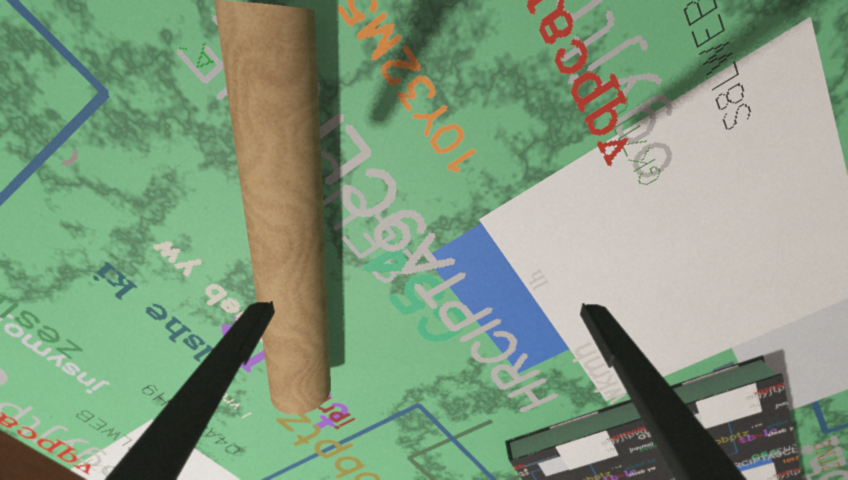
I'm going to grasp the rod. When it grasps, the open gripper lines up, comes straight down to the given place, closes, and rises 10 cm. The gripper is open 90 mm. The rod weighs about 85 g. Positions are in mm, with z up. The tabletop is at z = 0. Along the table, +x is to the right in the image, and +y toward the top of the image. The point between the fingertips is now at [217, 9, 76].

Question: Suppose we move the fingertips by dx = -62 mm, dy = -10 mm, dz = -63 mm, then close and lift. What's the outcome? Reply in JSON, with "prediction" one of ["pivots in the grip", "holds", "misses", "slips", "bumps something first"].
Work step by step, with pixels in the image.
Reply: Open fingertips: [188, 239] and [389, 240]
Their height above the table: 13 mm
Way in: clear.
The fingers overlap it by 18 mm from their tips.
Width at the pads: 31 mm
Once gripped, the pads press on it about 5° from head-on.
Weight: about 85 g
Center of mass: [288, 243], 1 mm horizontally from the middle of where it's gripped
The pads can hold that.
Answer: {"prediction": "holds"}

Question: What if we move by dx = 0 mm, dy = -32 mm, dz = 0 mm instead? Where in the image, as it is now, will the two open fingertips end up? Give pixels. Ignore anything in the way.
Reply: [290, 384] and [563, 386]

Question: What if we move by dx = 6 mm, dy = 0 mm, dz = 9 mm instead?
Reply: [284, 327] and [614, 329]

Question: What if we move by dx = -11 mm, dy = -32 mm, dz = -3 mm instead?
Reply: [262, 378] and [528, 380]

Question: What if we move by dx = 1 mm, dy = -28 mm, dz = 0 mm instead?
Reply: [291, 376] and [567, 378]

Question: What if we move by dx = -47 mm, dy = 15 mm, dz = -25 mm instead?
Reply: [153, 225] and [421, 226]

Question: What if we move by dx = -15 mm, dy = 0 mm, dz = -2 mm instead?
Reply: [224, 303] and [526, 304]

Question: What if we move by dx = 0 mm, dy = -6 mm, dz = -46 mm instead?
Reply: [315, 249] and [539, 250]

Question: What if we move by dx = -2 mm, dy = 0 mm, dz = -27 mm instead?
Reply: [294, 260] and [548, 261]
